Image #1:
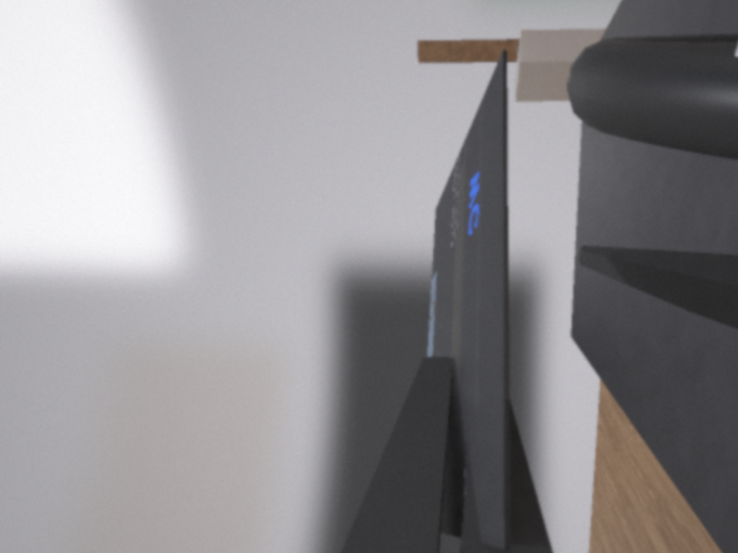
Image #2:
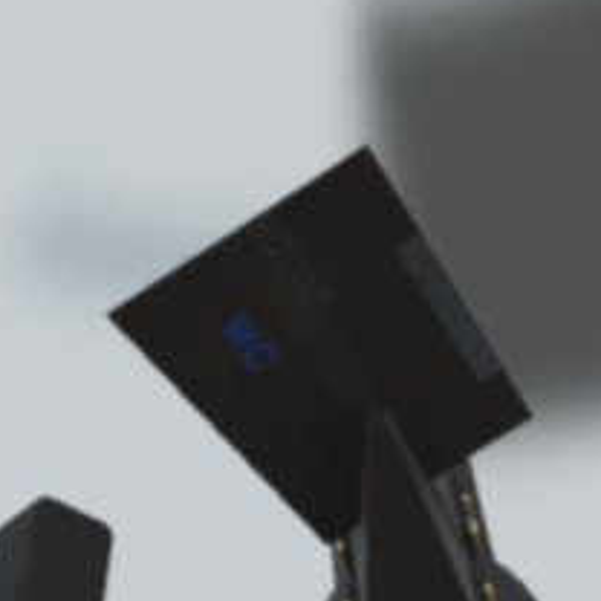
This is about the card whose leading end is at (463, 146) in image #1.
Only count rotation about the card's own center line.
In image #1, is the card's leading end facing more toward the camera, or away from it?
away
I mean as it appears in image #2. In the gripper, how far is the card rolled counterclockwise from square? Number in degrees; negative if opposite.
15
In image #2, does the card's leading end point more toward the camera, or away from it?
toward
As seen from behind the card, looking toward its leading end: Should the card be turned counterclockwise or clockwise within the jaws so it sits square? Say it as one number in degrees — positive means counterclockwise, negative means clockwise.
15
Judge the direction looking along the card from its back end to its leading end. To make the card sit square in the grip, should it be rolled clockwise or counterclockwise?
counterclockwise
